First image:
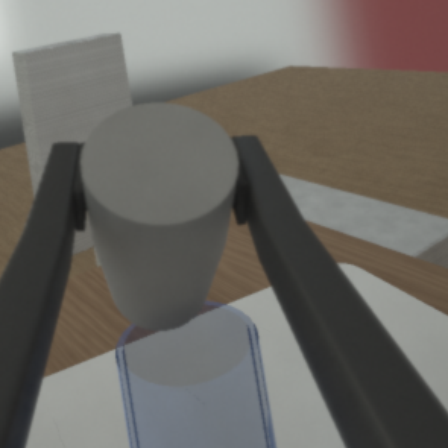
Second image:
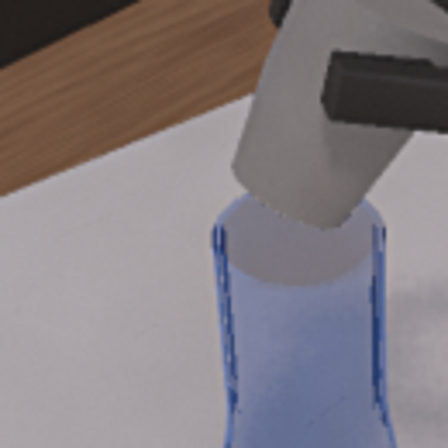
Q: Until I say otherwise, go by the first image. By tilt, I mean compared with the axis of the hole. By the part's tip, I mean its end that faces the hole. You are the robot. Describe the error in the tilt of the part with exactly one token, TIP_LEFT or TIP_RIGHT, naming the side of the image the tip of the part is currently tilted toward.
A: TIP_LEFT

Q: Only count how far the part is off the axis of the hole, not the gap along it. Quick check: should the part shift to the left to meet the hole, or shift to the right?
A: It should shift to the right.

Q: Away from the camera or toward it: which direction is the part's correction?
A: Toward the camera.

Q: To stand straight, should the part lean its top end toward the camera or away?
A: away
